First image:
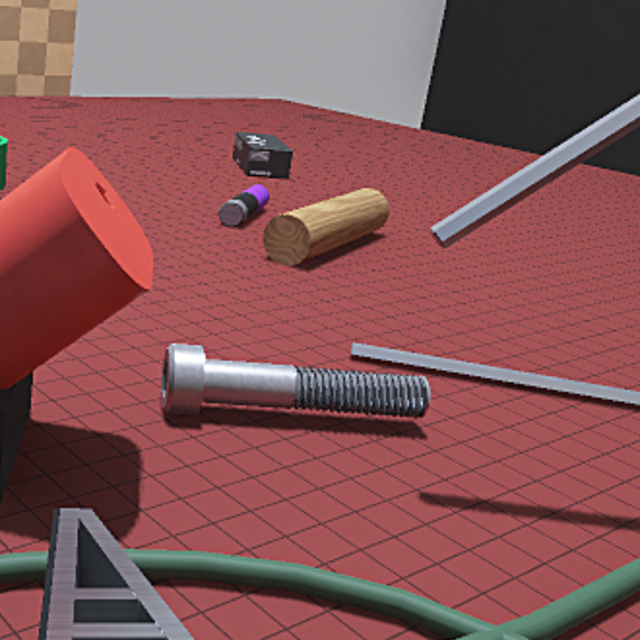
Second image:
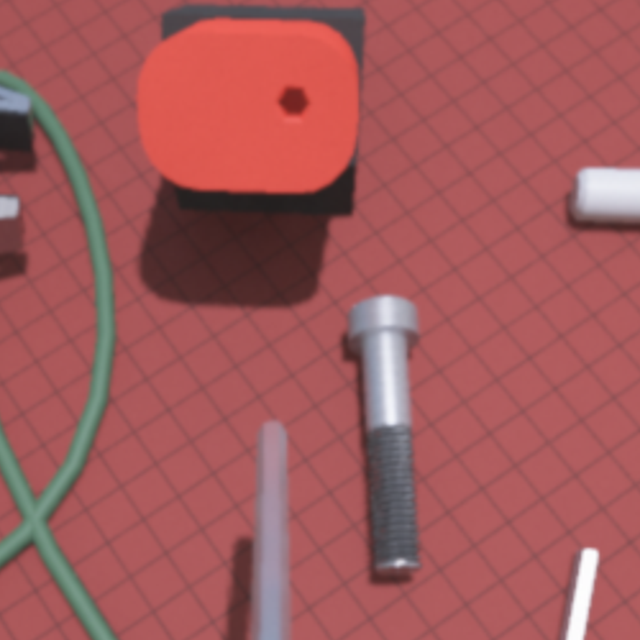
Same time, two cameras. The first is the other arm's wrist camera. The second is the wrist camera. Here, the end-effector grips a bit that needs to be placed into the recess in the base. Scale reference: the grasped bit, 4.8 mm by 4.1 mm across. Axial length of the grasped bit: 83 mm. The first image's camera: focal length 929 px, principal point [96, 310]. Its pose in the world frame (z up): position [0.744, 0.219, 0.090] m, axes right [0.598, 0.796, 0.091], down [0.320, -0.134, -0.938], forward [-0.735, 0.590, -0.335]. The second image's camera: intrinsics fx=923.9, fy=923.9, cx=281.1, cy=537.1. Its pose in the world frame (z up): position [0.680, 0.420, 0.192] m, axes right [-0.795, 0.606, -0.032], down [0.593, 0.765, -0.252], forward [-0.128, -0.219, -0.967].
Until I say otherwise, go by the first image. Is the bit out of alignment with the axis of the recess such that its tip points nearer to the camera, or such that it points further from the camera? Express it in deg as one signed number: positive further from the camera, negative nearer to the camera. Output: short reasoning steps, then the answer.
If it were straight, the bit would be seen about 94° from end-on
It's seen about 99° from end-on
Its tail end leans 99 - 94 = 5° further from the camera, so its tip points nearer to the camera
Answer: -5

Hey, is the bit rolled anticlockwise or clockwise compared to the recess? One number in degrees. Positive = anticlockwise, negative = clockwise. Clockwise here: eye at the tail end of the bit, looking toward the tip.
2

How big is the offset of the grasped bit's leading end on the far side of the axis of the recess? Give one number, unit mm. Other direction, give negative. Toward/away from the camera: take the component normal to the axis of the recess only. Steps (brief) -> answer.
Tip at [436, 239], recess at [105, 195]
Gap along the axis ≈ 44.3 mm
Pushed straight in, it lands at [237, 368]
Its miss has a component of 10.0 px further from the camera
Scale that way ≈ 0.89 px/mm
Offset = 10.0 / 0.89 = 11.2 mm
Answer: 11.2
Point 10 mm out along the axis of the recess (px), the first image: [148, 163]
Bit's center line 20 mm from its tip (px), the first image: [533, 177]
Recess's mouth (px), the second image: [292, 104]
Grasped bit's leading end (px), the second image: [271, 432]
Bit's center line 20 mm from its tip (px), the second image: [271, 497]
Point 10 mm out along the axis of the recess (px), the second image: [289, 113]
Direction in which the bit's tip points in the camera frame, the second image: [-0.01, -0.58, 0.82]
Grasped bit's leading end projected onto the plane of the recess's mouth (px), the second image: [288, 335]

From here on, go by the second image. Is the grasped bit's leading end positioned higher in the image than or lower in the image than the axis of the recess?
Lower

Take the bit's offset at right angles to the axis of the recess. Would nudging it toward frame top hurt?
No
